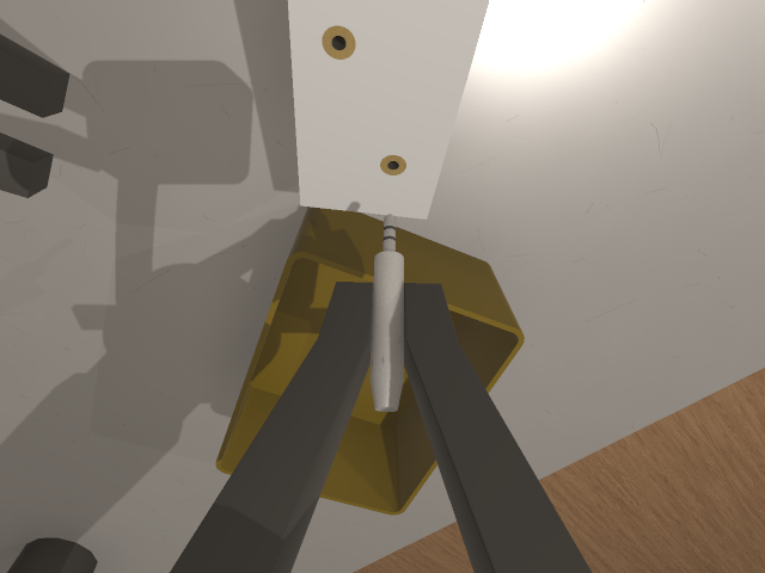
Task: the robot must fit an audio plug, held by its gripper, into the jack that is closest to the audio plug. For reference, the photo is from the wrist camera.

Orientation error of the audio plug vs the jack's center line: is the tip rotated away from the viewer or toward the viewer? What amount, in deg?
6 deg toward

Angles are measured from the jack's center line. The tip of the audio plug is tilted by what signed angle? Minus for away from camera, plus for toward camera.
+6°

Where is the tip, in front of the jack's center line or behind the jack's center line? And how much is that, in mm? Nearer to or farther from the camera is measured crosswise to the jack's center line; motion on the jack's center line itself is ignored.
2 mm in front

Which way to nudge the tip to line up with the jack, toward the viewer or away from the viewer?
away

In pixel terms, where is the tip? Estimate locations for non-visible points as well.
[390, 216]

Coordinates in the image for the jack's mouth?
[393, 165]

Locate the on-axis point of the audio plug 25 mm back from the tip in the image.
[388, 294]

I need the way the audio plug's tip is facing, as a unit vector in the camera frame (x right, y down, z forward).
[0.02, -0.89, 0.45]

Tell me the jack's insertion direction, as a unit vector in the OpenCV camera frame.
[0.04, -0.83, 0.55]

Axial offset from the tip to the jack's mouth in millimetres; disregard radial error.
24 mm

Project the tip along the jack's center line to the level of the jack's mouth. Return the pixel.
[392, 160]

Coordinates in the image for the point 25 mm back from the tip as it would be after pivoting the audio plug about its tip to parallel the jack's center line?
[386, 289]
